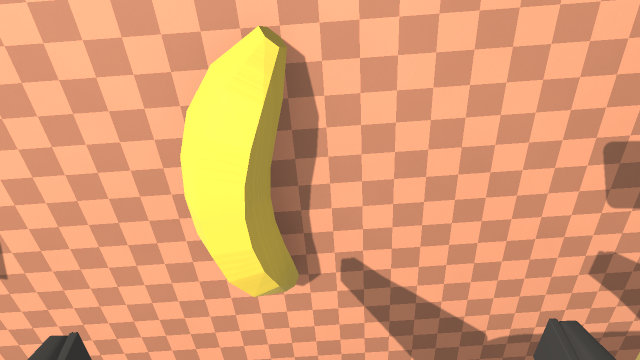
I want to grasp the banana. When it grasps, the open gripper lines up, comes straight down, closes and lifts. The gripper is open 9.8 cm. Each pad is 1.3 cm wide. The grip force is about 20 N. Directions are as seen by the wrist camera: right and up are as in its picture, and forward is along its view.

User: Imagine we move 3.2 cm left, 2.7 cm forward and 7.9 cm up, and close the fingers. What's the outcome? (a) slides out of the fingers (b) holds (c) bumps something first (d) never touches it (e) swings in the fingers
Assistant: d

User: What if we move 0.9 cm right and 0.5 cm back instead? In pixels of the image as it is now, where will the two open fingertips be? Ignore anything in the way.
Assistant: (121, 358) and (592, 344)

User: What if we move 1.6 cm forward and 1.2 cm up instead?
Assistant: (120, 280) and (510, 270)
